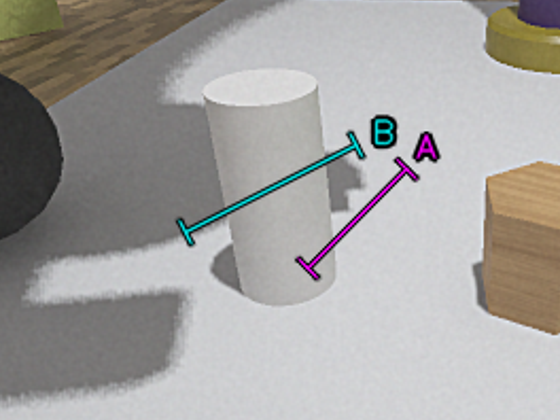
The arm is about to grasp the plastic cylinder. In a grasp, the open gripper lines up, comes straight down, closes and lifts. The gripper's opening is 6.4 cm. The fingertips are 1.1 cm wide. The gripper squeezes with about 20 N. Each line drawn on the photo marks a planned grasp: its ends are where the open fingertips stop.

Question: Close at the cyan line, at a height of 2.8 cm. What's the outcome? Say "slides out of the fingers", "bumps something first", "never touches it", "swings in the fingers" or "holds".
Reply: holds
